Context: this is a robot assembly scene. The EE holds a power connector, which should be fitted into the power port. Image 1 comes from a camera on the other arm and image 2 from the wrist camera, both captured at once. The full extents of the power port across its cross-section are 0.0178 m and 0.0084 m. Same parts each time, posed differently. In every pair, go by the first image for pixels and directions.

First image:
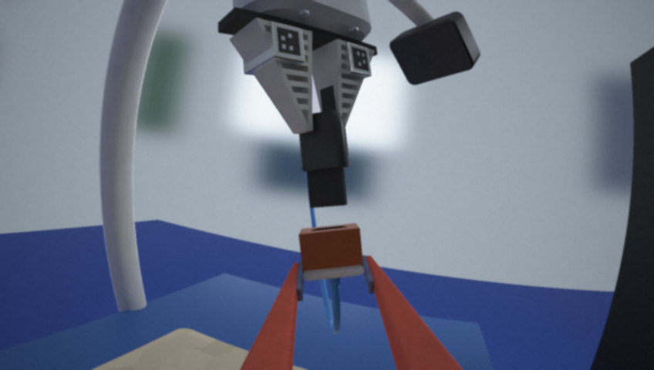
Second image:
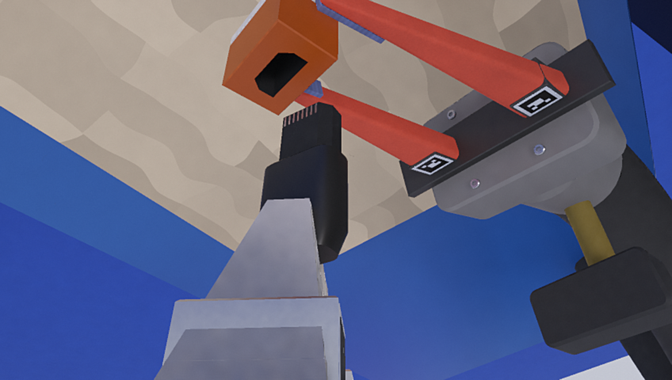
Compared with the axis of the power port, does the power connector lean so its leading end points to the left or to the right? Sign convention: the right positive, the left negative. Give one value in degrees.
0
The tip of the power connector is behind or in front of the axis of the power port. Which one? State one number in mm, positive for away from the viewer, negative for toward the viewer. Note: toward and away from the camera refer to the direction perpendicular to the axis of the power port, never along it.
-10.5
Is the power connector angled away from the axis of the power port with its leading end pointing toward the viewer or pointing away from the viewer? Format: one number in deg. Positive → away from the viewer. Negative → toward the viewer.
-1
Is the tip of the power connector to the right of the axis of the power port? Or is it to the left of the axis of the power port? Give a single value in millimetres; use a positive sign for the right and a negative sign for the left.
+1.5
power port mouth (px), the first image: (328, 228)
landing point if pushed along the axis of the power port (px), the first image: (332, 230)

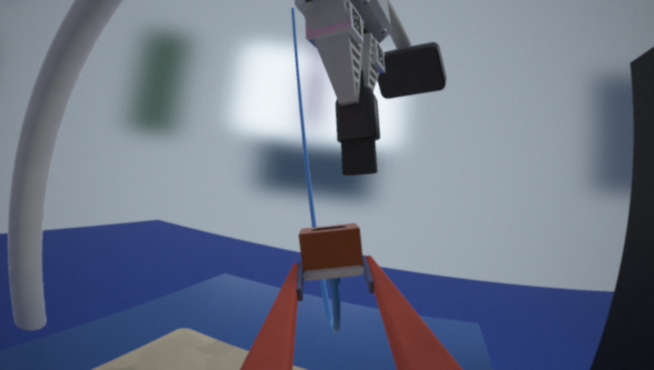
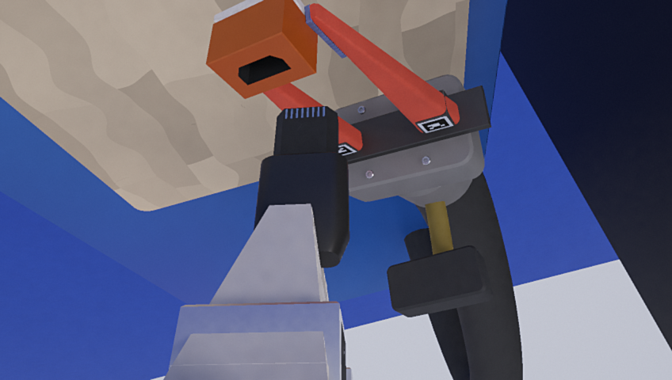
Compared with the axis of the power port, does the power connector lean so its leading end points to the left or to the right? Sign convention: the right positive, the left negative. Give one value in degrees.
-3
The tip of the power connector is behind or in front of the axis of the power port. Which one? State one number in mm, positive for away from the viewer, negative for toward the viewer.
+1.7
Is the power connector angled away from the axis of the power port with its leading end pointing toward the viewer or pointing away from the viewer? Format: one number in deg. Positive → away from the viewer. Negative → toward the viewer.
-5
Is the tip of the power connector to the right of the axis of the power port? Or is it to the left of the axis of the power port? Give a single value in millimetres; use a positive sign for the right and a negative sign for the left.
+19.0
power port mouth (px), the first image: (328, 228)
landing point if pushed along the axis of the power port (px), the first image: (365, 223)

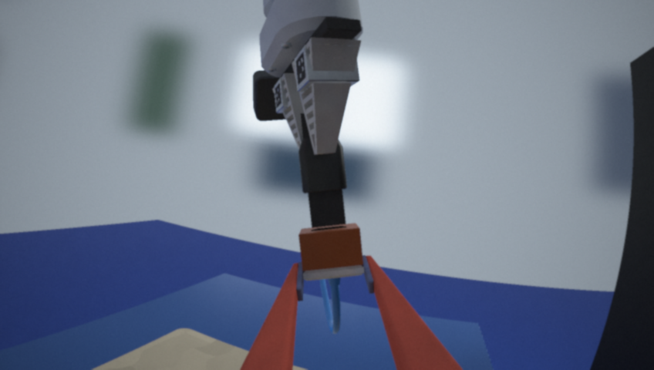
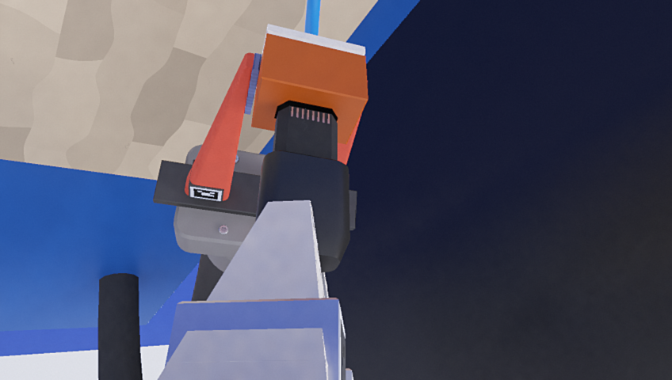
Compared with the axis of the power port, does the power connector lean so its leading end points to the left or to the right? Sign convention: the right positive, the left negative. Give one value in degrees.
0
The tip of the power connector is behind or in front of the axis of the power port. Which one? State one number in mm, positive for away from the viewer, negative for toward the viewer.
0.0
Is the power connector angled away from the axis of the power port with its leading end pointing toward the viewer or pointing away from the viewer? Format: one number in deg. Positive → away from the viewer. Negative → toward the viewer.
0
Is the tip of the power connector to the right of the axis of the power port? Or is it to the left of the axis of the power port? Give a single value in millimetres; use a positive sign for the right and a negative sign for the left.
+0.1
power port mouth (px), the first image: (328, 228)
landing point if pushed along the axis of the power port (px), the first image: (329, 228)

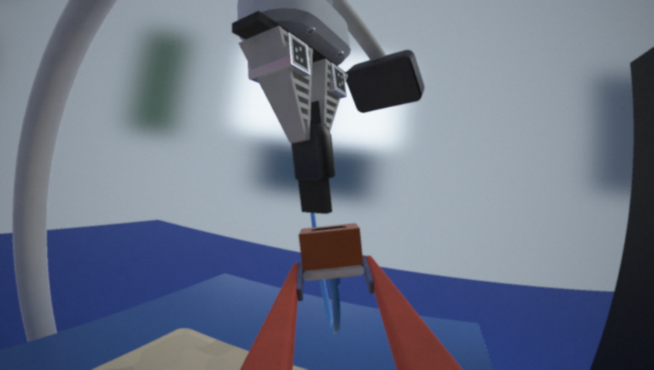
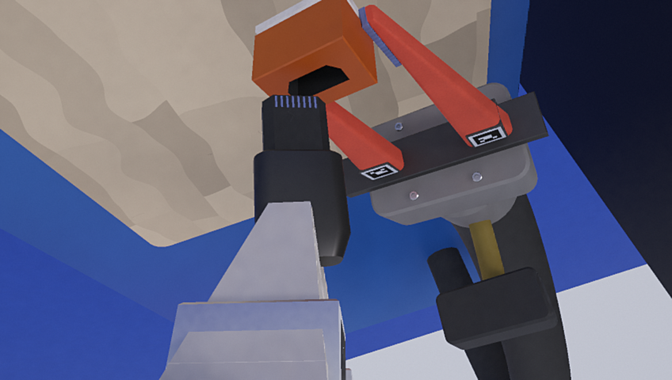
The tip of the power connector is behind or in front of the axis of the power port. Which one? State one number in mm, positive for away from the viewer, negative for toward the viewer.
+4.2
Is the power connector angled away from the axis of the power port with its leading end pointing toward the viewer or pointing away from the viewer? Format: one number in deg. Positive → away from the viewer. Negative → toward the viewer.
+7
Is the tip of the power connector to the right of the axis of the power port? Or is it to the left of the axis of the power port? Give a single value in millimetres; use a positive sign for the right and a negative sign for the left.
-4.3
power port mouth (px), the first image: (328, 228)
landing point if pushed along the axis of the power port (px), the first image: (320, 228)
